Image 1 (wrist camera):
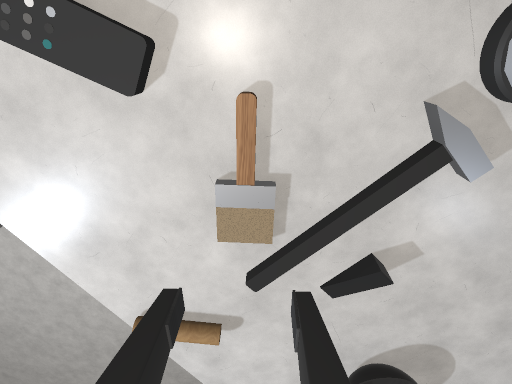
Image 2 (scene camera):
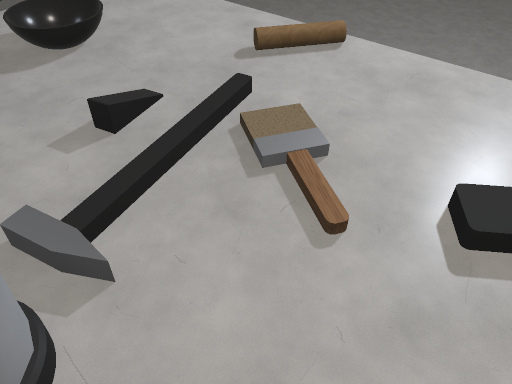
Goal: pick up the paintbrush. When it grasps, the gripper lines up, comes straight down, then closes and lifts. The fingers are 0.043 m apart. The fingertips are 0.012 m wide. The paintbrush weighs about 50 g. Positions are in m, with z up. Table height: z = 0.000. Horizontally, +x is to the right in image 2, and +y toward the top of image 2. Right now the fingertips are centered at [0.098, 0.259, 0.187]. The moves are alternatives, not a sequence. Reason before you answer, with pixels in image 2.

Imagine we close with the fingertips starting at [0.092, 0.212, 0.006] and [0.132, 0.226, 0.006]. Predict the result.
Open fingertips: [296, 223] and [349, 210]
Their height above the table: 0.006 m
Way in: clear.
The fingers overlap it by 0.006 m from their tips.
Width at the pads: 0.018 m
Once gripped, the pads press on it head-on.
Weight: about 50 g
Center of mass: [292, 149], 0.083 m horizontally from the middle of where it's gripped
The pads can hold that.
Answer: It's held firmly, and lifts cleanly.

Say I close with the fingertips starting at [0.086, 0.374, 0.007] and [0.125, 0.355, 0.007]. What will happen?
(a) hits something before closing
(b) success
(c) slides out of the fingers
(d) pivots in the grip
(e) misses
Open fingertips: [280, 104] and [321, 114]
Their height above the table: 0.007 m
Way in: clear.
The fingers overlap it by 0.005 m from their tips.
They meet a corner or a slope.
That's too steep for friction to hold.
Answer: c

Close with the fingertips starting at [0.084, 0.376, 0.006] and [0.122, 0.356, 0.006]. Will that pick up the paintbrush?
Open fingertips: [278, 104] and [318, 114]
Their height above the table: 0.006 m
Way in: clear.
The fingers overlap it by 0.006 m from their tips.
They meet a corner or a slope.
That's too steep for friction to hold.
Answer: No
